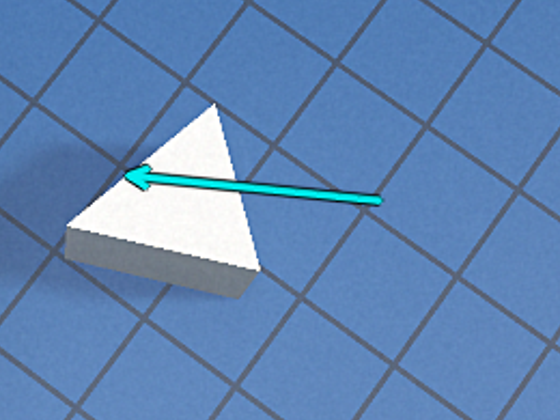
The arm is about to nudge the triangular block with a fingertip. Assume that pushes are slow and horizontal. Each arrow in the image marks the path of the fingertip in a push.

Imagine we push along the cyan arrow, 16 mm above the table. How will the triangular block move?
It slides, and turns counterclockwise by about 50° (seen from above).
